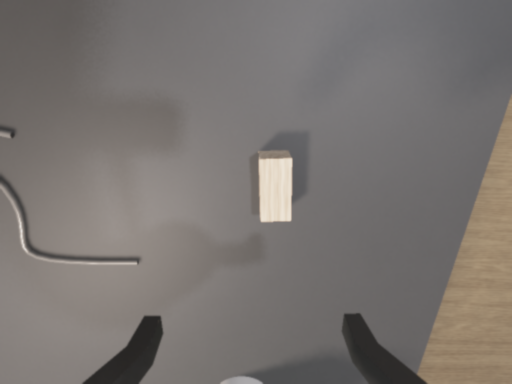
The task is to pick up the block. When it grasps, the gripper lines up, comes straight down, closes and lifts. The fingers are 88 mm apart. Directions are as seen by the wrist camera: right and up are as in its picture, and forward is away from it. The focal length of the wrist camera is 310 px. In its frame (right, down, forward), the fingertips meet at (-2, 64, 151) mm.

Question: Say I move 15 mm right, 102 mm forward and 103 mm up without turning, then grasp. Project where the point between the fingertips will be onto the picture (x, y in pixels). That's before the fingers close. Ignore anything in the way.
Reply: (272, 144)

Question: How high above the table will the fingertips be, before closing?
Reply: 16 mm

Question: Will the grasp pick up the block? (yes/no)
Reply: no

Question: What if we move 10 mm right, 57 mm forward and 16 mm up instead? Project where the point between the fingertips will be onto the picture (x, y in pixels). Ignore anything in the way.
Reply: (268, 263)

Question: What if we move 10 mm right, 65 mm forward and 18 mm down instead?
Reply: (268, 310)
